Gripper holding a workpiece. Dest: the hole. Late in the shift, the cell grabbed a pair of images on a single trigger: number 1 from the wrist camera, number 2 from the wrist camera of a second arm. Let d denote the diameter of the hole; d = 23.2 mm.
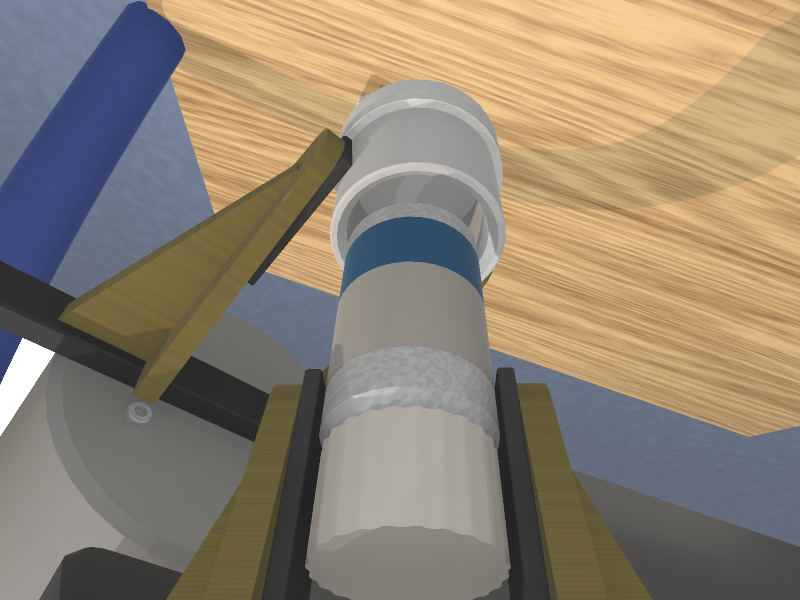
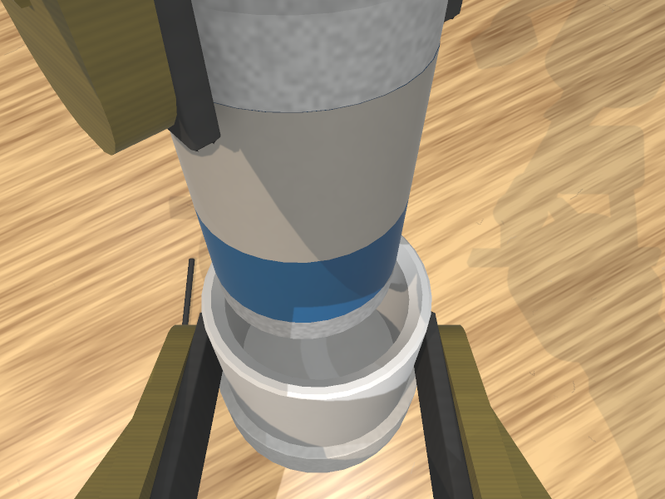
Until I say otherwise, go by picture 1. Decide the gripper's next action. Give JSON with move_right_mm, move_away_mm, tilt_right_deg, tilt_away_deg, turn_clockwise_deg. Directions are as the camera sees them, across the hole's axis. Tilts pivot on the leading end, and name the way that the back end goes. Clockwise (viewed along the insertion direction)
{"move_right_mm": 0.8, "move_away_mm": 0.9, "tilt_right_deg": 0, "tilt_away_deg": 0, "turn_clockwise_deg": 0}
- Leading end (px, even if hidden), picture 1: (411, 249)
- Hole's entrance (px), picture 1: (417, 242)
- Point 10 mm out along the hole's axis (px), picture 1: (417, 283)
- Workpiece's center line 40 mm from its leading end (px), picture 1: (408, 485)
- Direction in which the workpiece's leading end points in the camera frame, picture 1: [0.02, -0.68, 0.73]
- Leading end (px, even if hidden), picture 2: (306, 270)
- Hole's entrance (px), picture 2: (317, 285)
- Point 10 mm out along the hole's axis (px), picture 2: (316, 234)
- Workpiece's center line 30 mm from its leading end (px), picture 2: (293, 15)
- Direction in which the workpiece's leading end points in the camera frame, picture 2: [-0.01, 0.61, 0.79]
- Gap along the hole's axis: 3 mm
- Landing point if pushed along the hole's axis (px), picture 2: (307, 284)
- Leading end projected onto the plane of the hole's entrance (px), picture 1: (412, 237)
